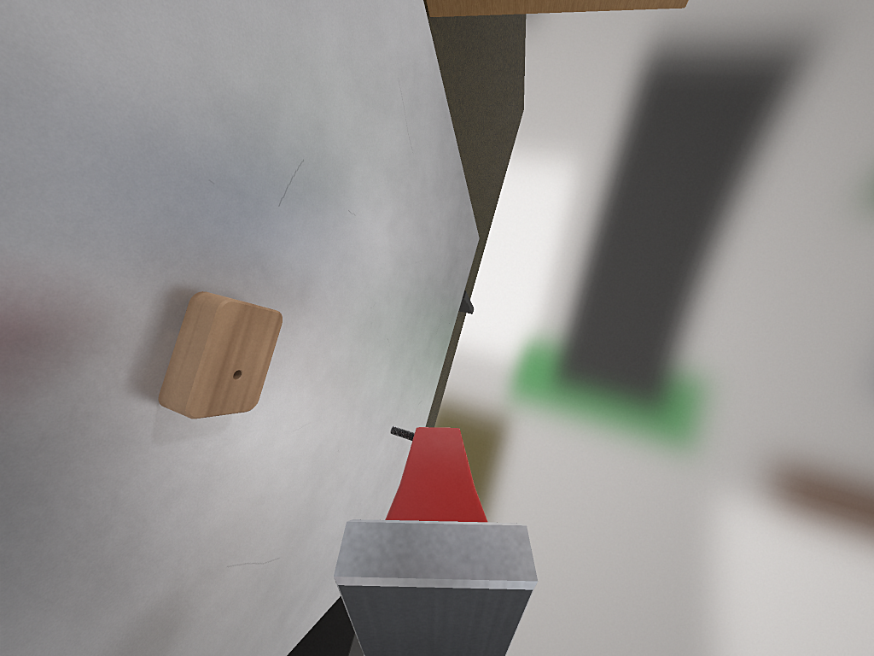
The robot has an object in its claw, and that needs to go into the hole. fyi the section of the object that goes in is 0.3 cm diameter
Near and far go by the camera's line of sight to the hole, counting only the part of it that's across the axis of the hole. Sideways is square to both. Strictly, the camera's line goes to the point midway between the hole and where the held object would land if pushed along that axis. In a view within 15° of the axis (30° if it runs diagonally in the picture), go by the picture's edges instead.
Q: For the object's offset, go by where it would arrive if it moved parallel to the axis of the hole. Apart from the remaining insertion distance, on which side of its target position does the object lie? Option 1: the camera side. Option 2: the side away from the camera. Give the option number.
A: 2
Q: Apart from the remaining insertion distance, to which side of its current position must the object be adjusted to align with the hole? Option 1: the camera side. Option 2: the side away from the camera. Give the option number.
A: 1
